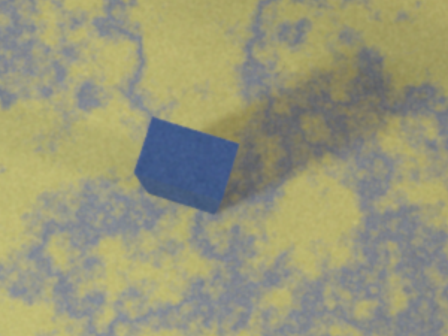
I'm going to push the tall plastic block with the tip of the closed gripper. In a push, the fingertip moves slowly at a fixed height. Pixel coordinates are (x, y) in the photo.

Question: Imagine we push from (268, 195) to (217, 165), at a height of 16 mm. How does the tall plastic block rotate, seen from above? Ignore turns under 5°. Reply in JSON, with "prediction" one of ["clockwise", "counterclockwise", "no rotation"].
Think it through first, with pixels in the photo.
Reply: In the photo, it goes mostly left.
The center of mass is at (187, 172). Projected to the push's height, it's at (187, 178).
The push's line passes above the center of mass.
Pushing left, above the center of mass, turns it counterclockwise.
Answer: {"prediction": "counterclockwise"}
